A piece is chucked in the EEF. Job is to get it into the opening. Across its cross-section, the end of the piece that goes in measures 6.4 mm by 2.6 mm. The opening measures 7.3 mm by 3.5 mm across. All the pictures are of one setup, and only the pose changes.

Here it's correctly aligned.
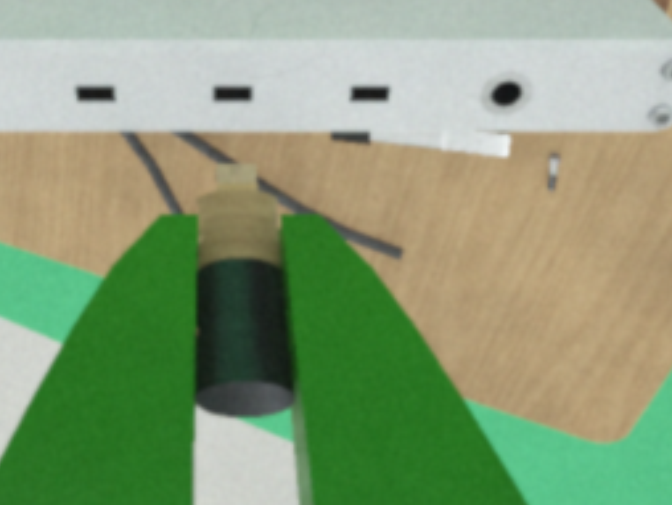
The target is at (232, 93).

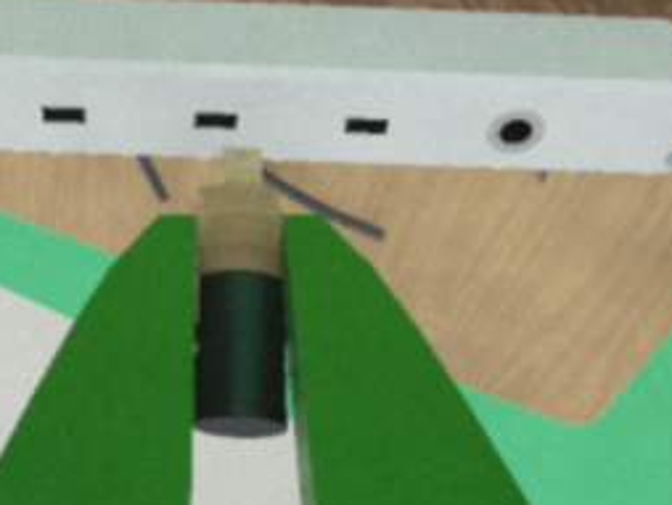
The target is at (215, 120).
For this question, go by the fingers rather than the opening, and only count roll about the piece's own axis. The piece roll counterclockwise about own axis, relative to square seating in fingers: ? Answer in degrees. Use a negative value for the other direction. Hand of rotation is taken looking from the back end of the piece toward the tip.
-3

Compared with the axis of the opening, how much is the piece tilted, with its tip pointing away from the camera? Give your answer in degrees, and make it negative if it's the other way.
-10

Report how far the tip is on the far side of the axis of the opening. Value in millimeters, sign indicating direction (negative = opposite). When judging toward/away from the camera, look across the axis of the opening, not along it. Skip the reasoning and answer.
+0.1

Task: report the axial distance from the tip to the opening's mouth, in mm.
7.7 mm

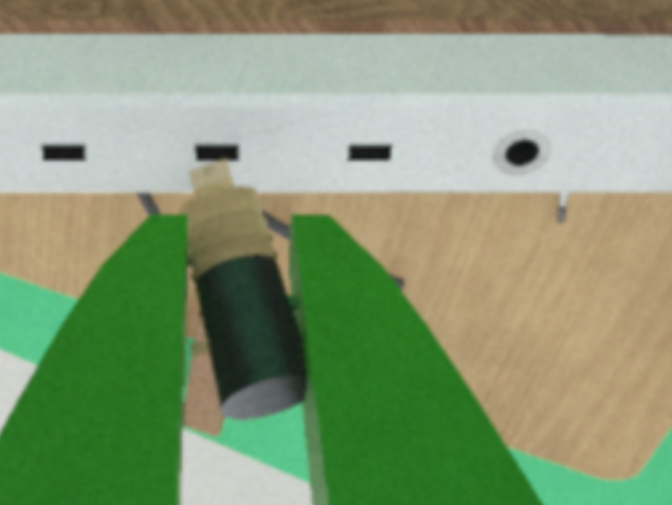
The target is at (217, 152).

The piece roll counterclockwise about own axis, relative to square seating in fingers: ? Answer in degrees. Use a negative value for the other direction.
+12

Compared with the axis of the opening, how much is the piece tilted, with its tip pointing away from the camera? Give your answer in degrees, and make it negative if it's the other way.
0

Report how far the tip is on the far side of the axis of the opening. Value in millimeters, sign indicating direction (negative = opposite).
+0.5

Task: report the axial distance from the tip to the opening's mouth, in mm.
3.9 mm

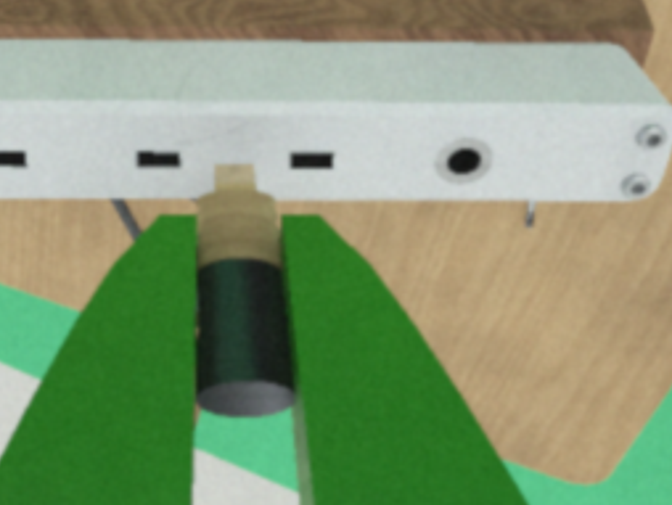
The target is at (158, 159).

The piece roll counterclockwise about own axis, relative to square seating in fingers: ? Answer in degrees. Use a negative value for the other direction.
0

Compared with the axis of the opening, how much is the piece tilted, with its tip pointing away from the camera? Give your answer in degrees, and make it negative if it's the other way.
0

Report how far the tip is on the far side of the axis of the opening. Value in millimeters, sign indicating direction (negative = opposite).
-0.4

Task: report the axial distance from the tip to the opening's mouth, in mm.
2.7 mm

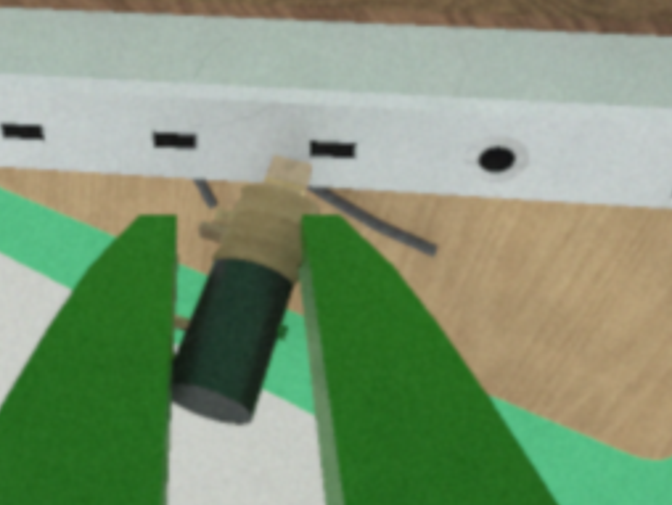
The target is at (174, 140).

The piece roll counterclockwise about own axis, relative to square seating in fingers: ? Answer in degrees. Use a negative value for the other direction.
+1

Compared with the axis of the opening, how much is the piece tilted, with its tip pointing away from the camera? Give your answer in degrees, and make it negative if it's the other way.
-3

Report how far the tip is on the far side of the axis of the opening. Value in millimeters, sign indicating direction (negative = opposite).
+1.0

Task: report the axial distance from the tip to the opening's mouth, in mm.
0.9 mm

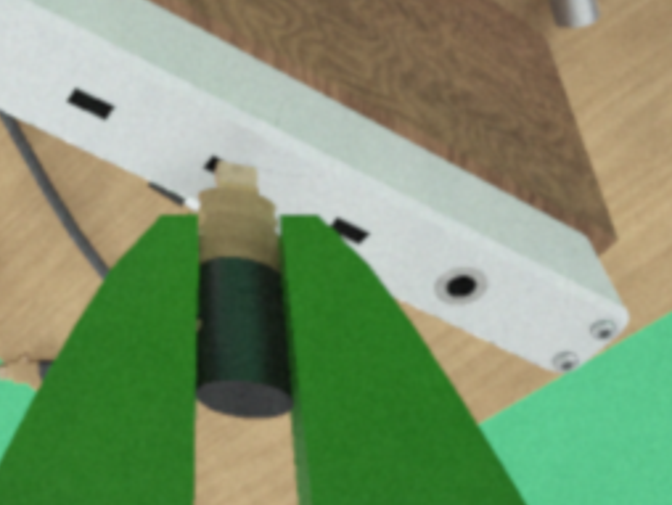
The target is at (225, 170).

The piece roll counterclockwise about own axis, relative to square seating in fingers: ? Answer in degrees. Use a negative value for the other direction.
-14

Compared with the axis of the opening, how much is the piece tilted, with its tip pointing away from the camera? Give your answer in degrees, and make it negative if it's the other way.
0

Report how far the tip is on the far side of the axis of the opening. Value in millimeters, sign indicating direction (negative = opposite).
-2.1

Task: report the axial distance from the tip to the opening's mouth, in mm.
2.4 mm

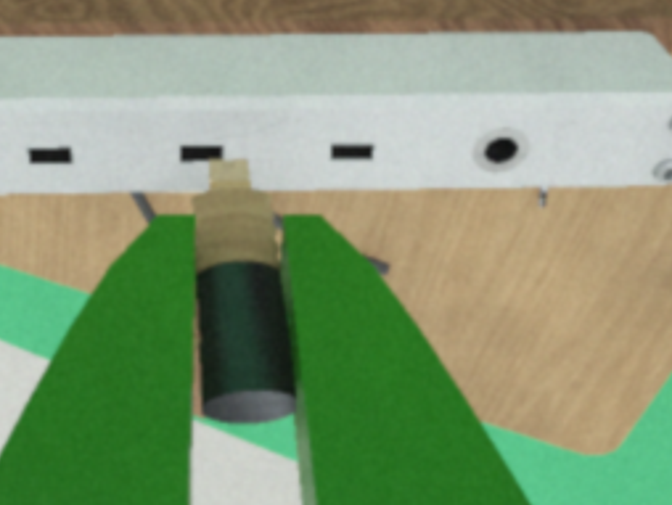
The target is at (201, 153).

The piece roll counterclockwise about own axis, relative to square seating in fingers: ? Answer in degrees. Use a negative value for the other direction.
0

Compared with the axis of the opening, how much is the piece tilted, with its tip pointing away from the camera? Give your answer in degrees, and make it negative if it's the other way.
-2

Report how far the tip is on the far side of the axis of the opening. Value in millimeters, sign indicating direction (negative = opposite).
-1.8

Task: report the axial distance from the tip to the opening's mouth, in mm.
5.2 mm

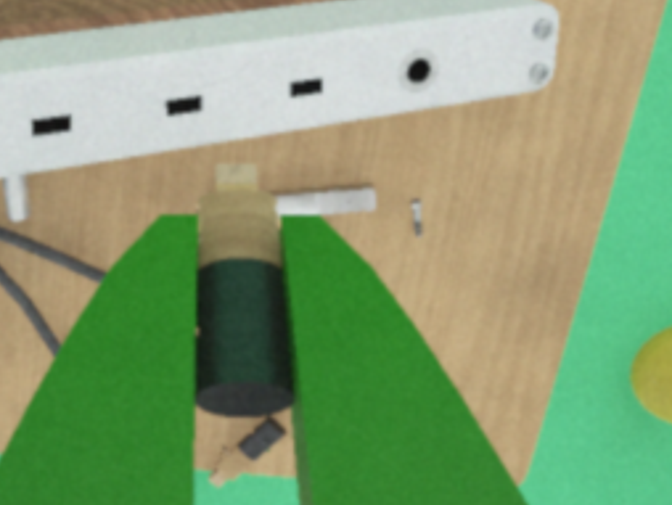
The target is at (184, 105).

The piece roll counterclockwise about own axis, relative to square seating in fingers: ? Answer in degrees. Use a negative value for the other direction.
+1

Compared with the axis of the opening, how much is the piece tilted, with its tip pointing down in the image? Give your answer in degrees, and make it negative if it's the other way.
-12

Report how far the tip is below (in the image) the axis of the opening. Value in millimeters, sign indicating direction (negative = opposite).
-0.5

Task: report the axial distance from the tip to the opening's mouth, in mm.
28.4 mm
